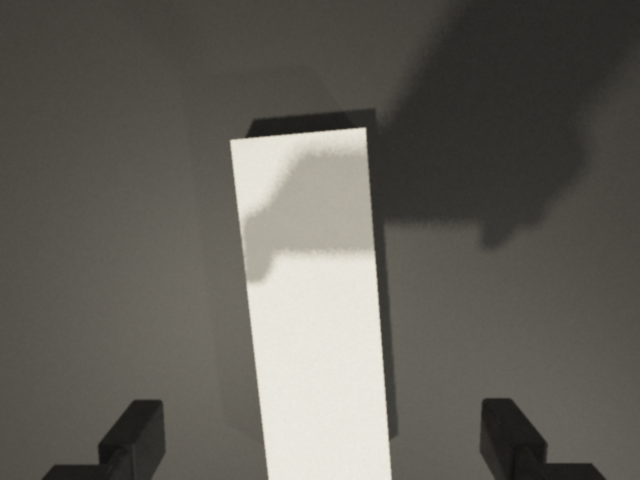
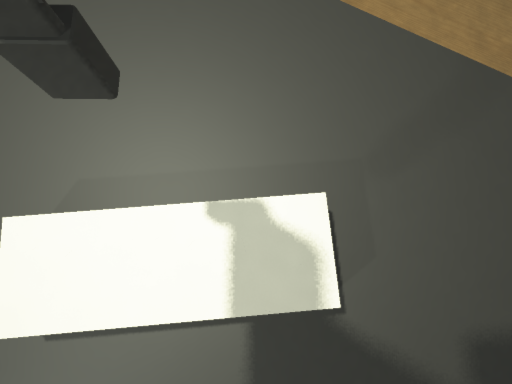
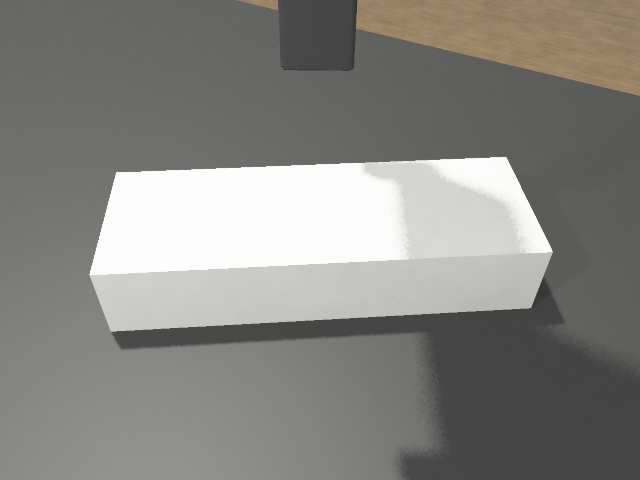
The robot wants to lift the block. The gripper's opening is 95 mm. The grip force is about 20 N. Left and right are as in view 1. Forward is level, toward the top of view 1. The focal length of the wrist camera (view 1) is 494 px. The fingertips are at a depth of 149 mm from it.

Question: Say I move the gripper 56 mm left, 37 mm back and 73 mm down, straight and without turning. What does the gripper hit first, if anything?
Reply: Nothing

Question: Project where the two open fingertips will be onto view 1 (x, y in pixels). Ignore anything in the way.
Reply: [97, 418] and [304, 418]

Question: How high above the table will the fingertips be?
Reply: 61 mm

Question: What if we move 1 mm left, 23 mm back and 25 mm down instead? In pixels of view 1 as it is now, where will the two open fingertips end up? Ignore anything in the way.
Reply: [188, 450] and [452, 449]

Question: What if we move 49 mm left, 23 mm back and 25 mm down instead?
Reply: [52, 451] and [317, 450]

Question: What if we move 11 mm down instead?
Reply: [175, 408] and [468, 407]

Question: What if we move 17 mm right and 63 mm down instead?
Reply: [251, 349] and [473, 348]

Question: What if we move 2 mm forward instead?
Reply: [164, 422] and [480, 421]

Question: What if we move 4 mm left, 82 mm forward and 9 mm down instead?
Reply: [149, 152] and [471, 151]

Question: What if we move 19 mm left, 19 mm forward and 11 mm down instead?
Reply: [113, 353] and [411, 352]

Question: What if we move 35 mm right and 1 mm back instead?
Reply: [281, 429] and [596, 428]
